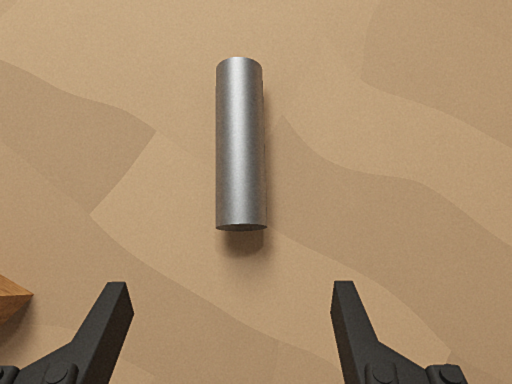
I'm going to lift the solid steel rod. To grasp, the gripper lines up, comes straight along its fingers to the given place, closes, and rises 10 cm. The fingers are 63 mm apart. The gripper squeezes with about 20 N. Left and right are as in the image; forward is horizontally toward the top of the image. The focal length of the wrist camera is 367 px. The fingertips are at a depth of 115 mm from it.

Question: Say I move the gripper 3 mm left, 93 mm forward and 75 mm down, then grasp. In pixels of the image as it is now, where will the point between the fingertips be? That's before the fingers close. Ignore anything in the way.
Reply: (239, 123)

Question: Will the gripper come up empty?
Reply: No.
